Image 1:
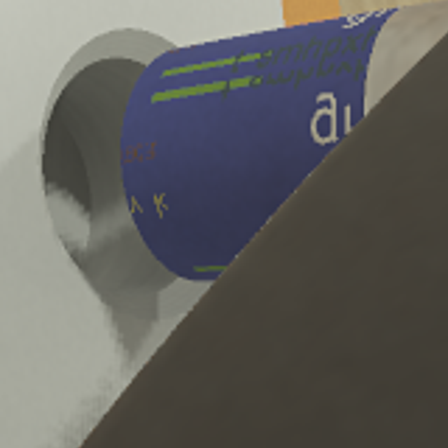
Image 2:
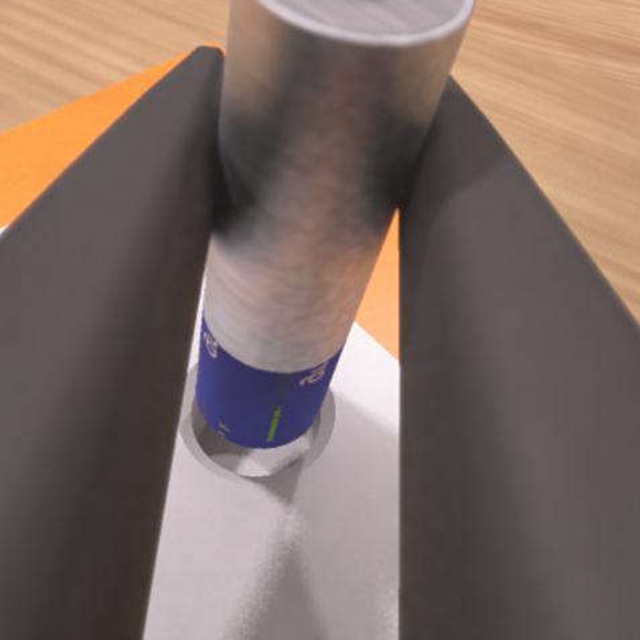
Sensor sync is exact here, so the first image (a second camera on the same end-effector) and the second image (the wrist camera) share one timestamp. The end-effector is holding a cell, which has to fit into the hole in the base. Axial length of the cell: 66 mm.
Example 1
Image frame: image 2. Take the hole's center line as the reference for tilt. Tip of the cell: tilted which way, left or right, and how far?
4° to the left
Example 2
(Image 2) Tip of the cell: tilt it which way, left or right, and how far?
4° to the right
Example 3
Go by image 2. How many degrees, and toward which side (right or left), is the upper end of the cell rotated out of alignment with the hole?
4° to the right
